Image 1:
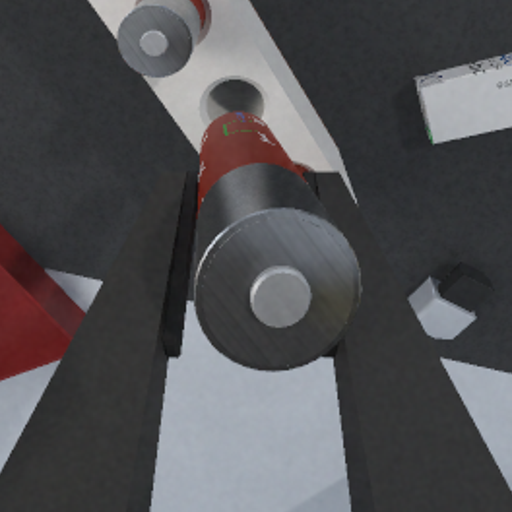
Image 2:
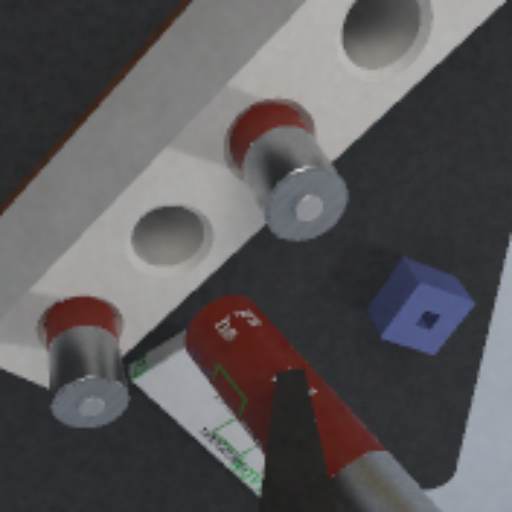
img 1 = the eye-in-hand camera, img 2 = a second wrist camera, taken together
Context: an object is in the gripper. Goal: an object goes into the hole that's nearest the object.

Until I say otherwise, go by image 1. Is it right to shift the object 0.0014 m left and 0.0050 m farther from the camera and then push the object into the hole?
Not yet. Tilt the object's rear end 4.5 degrees left and 16.5 degrees farther from the camera, pivoting on its tip. Then make that move, and push it straight in.
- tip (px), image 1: (237, 147)
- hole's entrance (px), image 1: (235, 109)
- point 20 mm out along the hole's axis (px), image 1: (232, 140)
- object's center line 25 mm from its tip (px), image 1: (246, 178)
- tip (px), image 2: (219, 327)
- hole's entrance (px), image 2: (169, 241)
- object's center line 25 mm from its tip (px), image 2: (283, 404)
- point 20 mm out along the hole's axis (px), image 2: (185, 291)
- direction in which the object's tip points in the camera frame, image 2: [-0.53, -0.60, 0.60]
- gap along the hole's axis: 0.0329 m
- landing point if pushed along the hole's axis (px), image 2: (189, 240)
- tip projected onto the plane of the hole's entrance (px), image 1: (240, 94)
